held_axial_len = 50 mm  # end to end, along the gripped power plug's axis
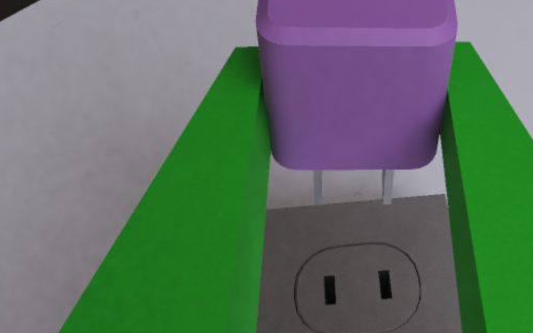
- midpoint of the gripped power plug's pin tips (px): (352, 191)
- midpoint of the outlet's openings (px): (357, 287)
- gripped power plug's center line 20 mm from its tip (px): (354, 125)
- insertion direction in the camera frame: [-0.02, 0.71, 0.70]
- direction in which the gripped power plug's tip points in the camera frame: [-0.06, 0.67, 0.74]

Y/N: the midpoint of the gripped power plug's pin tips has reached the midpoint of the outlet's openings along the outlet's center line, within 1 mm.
no
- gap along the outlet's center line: 38.1 mm
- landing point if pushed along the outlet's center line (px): (358, 292)
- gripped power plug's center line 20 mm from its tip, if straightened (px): (349, 120)
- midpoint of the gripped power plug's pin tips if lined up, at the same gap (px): (352, 185)

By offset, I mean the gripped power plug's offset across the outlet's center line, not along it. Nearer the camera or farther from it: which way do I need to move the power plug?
Farther from it.

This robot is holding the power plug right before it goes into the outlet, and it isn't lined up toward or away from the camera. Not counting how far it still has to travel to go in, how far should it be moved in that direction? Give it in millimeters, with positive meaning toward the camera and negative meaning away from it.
-1.4 mm

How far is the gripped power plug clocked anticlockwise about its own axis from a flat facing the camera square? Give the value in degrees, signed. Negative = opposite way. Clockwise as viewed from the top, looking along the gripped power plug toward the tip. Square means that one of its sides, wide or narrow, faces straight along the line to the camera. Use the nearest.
2

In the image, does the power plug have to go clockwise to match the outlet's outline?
No.

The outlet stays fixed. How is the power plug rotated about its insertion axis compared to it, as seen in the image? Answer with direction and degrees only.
clockwise 4 degrees

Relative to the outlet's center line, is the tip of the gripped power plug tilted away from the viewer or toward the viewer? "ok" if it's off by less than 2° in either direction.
away

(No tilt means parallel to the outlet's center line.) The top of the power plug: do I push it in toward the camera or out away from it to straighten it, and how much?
Out away from the camera, 3 degrees
